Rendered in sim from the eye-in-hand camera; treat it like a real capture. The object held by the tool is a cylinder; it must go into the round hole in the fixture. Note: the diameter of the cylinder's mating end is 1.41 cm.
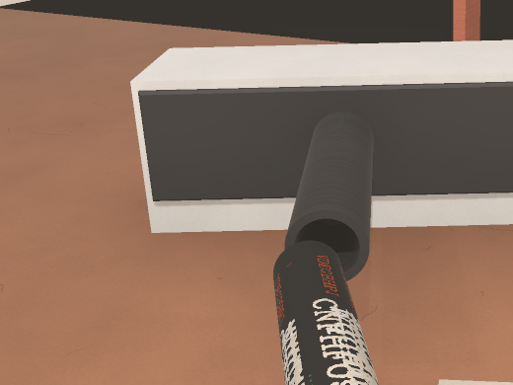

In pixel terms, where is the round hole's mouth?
(327, 248)
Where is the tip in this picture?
(307, 271)
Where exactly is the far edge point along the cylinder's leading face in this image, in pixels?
(302, 302)
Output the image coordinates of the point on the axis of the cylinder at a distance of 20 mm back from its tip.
(318, 324)
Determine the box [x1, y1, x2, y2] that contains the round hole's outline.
[293, 218, 359, 277]
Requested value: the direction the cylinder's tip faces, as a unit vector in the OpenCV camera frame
[-0.21, -0.22, 0.95]
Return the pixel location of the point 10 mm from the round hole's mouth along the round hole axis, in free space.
(323, 273)
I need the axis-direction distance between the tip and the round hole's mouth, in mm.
7.3
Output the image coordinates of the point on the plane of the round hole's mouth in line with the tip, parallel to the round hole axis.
(310, 253)
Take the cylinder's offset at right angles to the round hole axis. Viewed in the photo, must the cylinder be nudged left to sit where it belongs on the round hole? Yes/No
No
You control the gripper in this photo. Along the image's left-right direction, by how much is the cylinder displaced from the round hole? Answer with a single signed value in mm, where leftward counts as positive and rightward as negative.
+3.2 mm
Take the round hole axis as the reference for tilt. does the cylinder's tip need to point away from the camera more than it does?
no
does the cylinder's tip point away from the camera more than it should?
yes
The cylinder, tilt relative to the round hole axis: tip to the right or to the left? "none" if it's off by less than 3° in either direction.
left
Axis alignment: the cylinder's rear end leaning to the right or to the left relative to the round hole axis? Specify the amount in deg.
11° right
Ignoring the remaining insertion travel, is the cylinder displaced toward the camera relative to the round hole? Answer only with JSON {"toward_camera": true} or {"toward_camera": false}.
{"toward_camera": false}
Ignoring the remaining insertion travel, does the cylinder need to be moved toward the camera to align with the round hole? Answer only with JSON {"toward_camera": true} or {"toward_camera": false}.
{"toward_camera": true}
